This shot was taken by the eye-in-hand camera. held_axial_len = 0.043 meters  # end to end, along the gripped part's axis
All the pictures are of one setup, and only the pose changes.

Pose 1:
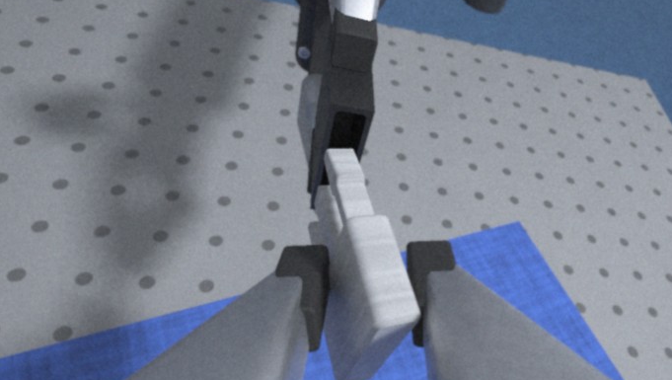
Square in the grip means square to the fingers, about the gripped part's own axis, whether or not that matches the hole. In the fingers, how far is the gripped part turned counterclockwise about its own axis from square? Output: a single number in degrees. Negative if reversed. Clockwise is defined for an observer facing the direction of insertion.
-17
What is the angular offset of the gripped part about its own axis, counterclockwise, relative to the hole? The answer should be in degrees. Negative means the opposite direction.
0
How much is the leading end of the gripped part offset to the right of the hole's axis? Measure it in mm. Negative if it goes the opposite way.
-2.5
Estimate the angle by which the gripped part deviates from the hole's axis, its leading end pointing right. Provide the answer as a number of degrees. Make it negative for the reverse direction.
-14
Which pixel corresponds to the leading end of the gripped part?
(328, 192)
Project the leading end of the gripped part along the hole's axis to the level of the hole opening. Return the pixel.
(329, 160)

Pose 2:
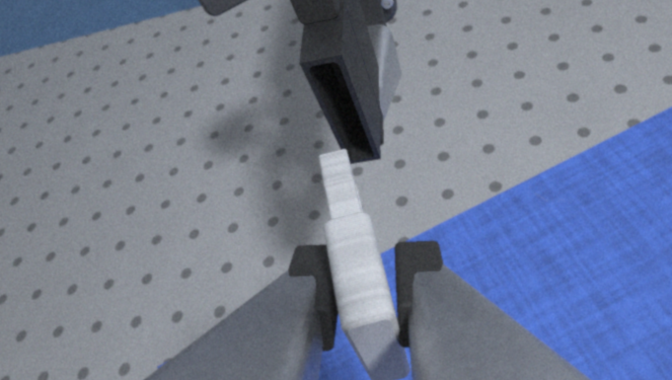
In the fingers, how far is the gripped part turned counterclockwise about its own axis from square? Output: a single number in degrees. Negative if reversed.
6
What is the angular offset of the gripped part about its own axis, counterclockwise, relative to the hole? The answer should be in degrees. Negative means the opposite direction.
-6
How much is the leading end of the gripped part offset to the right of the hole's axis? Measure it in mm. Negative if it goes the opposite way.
0.8
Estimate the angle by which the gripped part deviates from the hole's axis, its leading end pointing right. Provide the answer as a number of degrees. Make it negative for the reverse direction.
-11
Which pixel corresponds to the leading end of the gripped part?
(346, 195)
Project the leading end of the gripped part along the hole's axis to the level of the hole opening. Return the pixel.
(347, 124)

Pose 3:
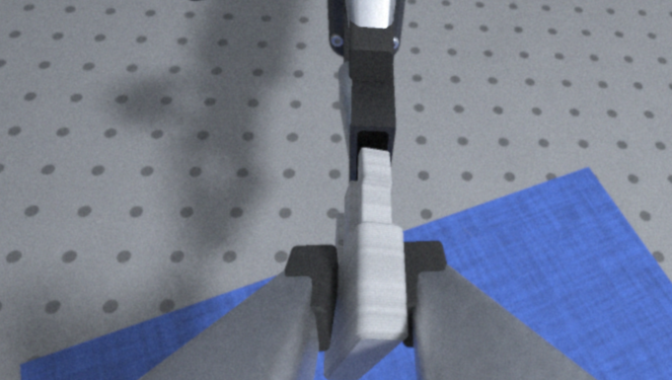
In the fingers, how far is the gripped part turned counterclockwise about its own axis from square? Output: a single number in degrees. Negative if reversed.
-17
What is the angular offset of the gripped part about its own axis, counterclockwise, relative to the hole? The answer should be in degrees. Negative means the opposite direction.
-12
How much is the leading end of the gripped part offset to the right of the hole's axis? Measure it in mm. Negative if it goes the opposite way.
-2.7
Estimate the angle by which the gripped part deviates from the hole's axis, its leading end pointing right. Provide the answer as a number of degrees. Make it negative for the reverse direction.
0
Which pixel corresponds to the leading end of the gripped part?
(360, 188)
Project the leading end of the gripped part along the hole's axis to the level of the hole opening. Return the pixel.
(360, 161)

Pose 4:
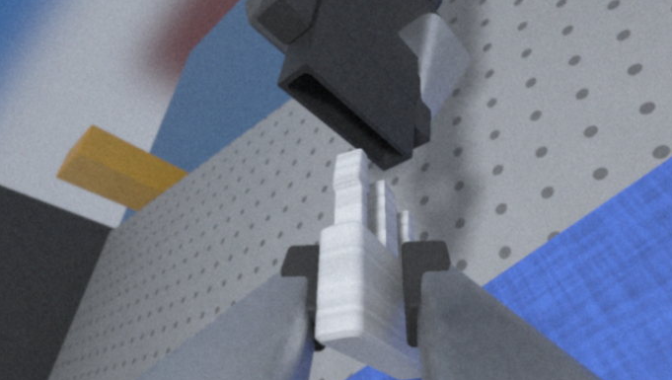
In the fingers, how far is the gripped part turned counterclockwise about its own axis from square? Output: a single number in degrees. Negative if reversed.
23
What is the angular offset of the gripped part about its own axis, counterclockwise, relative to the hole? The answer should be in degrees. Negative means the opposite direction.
-16
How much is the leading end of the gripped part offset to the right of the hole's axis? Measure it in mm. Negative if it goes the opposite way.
9.2
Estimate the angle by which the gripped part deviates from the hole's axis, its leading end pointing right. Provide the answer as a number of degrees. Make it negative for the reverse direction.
-6
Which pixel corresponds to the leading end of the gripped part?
(378, 189)
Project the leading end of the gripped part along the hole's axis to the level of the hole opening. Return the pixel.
(383, 140)

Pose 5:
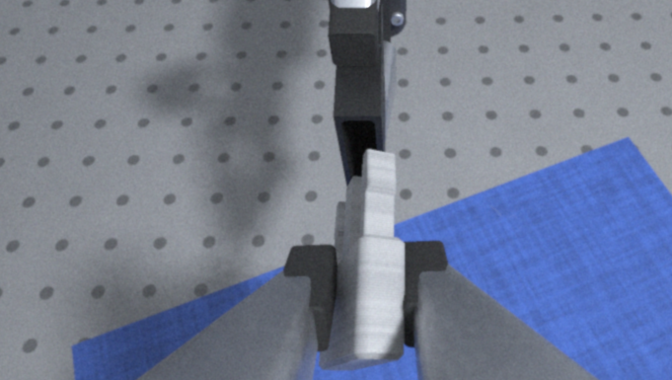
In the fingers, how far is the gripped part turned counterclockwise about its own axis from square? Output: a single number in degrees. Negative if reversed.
-19
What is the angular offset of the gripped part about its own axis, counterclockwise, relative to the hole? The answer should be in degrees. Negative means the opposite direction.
-19
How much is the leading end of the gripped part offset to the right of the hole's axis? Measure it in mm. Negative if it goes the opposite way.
-0.1
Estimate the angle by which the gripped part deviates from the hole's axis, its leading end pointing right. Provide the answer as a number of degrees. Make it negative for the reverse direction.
1
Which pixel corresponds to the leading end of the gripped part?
(362, 183)
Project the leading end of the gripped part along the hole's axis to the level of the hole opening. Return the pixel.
(363, 158)

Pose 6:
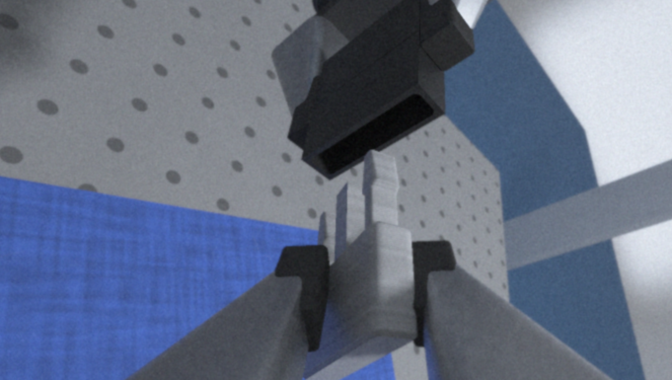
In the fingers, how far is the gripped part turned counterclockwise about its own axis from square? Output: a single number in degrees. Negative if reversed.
-29
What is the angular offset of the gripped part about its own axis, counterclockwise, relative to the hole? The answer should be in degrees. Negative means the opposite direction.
21
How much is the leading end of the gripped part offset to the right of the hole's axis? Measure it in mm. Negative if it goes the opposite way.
-2.1
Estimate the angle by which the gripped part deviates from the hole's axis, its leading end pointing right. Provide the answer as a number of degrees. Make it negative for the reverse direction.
-5
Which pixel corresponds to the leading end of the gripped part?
(353, 190)
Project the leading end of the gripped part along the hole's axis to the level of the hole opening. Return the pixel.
(358, 158)

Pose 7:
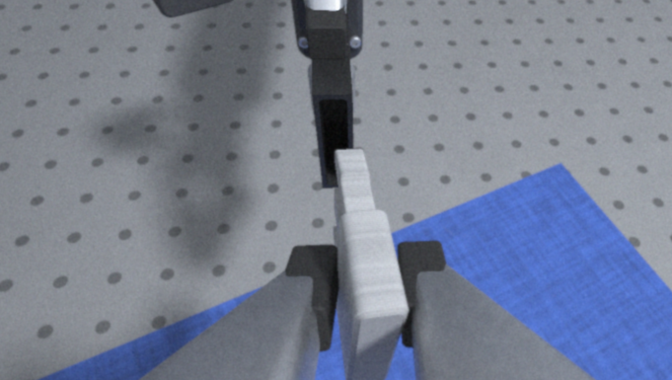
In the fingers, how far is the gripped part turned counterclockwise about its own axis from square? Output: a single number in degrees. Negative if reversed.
-8
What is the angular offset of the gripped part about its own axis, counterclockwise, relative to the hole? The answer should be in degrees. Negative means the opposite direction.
-4
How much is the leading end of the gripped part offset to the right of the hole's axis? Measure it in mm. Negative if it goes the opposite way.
2.2
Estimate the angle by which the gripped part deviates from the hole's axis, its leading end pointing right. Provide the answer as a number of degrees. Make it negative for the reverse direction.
-5
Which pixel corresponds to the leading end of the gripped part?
(346, 195)
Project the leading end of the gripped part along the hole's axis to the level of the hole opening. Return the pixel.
(342, 126)

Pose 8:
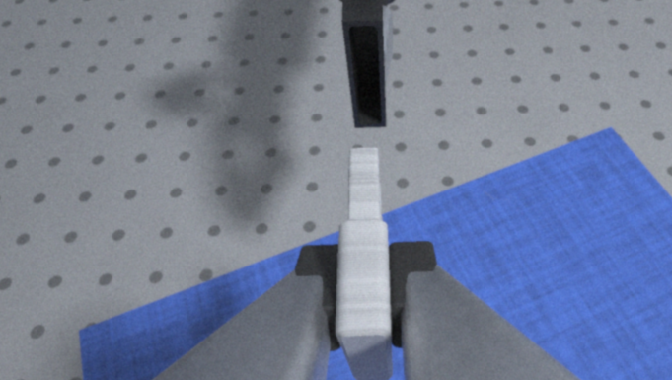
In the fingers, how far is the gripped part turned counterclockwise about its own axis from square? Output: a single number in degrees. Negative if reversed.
0
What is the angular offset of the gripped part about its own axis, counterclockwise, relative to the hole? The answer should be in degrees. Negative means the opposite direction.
0
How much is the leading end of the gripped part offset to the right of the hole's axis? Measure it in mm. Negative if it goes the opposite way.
0.0
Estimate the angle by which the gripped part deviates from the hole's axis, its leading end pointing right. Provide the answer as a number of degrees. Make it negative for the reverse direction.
0
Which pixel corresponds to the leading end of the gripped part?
(367, 189)
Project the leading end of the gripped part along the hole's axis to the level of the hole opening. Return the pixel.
(367, 81)
